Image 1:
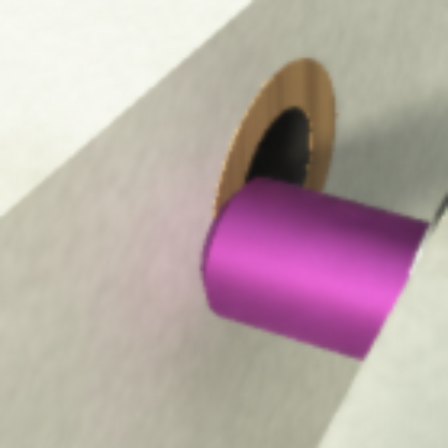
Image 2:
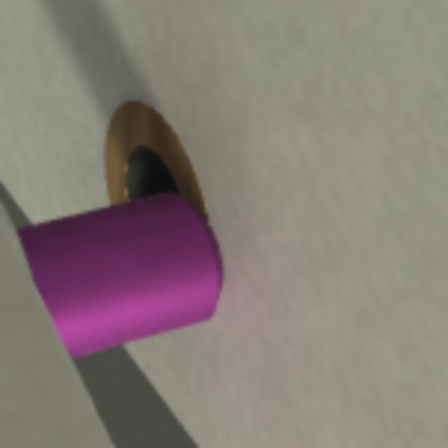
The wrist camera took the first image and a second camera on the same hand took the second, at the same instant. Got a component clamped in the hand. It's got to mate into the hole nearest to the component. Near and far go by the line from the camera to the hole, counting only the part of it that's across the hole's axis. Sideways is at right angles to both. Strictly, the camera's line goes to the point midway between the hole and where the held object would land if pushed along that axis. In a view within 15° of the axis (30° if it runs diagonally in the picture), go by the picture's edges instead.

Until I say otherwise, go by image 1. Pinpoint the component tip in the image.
[227, 241]
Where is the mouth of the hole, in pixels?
[276, 174]
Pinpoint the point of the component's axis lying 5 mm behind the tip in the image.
[328, 270]
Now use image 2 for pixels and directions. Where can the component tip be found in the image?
[200, 251]
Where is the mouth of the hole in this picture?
[156, 208]
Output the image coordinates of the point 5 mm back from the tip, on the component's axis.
[107, 276]
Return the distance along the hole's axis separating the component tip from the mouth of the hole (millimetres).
0.1
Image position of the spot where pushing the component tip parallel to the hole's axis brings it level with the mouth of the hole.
[203, 251]
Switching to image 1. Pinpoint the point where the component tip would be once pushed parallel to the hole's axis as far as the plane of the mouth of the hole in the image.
[224, 240]
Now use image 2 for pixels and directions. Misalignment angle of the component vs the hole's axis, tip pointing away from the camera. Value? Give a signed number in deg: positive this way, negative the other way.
0
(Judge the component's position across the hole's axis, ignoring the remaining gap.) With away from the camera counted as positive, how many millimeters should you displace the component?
3.4 mm
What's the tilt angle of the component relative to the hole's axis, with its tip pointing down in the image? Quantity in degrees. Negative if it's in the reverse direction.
0
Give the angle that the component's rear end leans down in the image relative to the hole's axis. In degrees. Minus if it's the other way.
0
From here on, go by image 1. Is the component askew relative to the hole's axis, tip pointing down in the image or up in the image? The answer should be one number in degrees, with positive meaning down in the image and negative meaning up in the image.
0
